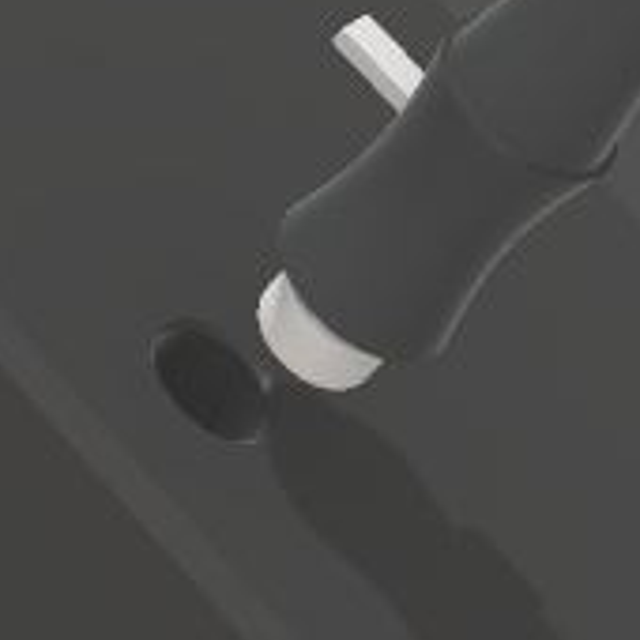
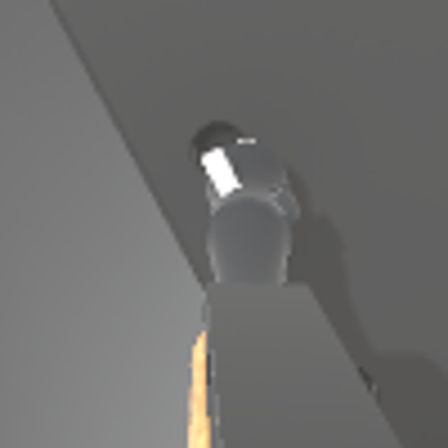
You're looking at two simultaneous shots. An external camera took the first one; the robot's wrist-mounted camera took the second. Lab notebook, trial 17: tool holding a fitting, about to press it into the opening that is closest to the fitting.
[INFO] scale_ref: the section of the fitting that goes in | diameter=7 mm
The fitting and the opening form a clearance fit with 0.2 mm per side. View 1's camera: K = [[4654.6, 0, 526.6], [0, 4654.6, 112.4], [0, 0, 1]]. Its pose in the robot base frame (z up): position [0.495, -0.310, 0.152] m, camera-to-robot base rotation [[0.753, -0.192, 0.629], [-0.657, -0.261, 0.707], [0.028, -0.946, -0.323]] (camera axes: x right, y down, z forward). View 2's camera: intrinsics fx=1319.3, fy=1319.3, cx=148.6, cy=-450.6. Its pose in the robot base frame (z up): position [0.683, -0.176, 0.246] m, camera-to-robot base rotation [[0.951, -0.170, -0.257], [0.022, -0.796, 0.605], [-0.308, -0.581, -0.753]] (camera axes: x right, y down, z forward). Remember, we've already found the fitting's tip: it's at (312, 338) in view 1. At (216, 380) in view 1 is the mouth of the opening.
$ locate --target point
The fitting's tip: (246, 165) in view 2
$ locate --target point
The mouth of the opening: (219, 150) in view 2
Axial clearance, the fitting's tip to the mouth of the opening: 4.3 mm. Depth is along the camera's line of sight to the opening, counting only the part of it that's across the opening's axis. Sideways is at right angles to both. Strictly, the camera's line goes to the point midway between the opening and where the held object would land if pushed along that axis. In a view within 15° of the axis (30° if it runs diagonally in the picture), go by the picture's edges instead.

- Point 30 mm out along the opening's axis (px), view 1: (568, 19)
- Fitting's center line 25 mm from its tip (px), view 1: (586, 36)
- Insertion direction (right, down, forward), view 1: [-0.61, 0.62, 0.50]
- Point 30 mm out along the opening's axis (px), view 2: (233, 267)
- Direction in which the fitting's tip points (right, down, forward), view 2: [0.06, 0.02, 1.00]
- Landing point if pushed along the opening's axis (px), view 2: (244, 151)
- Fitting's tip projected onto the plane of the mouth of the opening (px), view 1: (264, 386)
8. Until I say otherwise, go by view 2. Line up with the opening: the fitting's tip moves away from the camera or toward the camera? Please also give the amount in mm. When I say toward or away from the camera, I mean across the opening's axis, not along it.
Toward, 0.6 mm
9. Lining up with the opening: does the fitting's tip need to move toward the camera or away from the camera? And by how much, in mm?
Toward, 0.6 mm
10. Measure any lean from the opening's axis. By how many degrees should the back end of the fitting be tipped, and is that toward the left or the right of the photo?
3°, toward the right.
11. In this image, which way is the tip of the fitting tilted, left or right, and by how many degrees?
Right, 3 degrees
